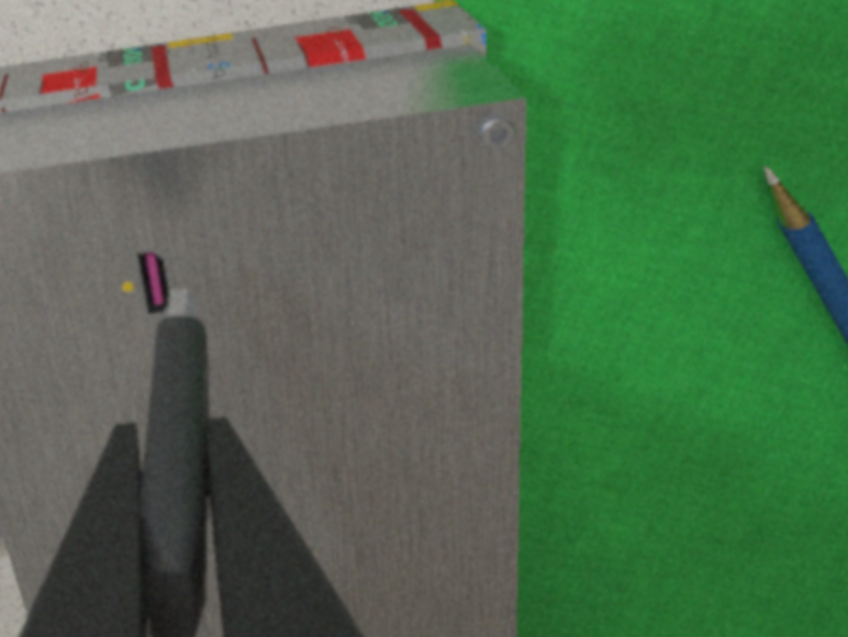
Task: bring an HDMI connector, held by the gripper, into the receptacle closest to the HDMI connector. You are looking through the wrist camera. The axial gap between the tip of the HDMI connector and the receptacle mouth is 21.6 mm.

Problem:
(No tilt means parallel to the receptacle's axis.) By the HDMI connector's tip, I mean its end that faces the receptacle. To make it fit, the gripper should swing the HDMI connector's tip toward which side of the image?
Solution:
Left

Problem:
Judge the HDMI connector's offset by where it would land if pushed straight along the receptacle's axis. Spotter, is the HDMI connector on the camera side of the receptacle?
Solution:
Yes

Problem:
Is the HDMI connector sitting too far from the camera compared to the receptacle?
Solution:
No

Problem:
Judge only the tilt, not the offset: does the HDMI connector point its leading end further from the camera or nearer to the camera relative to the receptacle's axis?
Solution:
nearer

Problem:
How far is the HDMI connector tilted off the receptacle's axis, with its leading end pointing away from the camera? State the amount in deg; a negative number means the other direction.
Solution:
-3

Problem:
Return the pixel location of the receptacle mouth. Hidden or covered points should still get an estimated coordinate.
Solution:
(154, 282)

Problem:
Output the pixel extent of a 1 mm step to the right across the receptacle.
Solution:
5.2

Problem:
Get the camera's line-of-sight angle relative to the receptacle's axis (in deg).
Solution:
38

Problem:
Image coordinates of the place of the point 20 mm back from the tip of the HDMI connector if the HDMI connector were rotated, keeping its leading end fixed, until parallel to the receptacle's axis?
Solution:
(195, 418)

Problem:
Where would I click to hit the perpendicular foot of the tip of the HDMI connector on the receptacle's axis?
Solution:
(159, 365)

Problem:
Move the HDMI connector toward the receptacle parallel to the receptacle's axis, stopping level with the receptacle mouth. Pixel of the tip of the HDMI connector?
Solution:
(178, 243)
